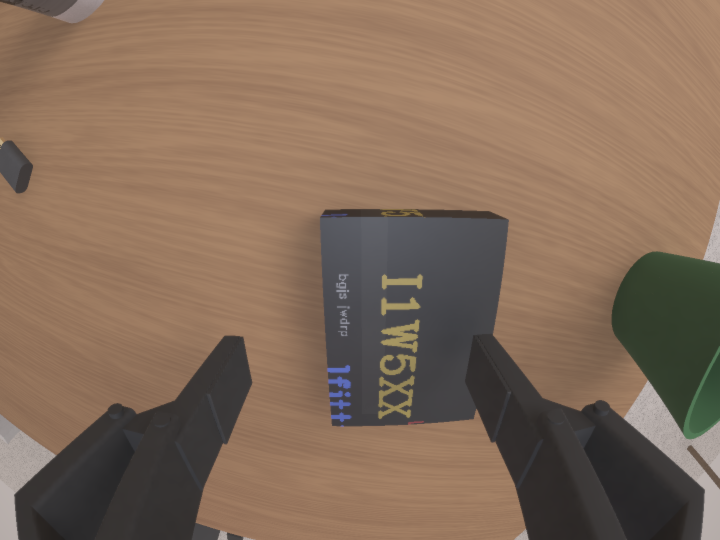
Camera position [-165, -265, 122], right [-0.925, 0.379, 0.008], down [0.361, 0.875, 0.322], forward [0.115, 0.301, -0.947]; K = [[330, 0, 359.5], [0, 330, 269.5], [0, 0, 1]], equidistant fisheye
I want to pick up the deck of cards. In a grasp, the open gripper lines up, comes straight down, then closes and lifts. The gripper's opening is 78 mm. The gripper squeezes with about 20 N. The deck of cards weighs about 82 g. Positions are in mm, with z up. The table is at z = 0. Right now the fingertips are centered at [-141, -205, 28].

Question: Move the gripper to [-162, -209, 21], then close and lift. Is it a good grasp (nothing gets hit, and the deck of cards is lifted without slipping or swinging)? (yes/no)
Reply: no

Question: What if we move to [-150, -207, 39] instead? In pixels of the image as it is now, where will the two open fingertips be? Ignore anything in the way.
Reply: [258, 366] and [501, 361]

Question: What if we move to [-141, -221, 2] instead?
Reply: [247, 293] and [440, 293]
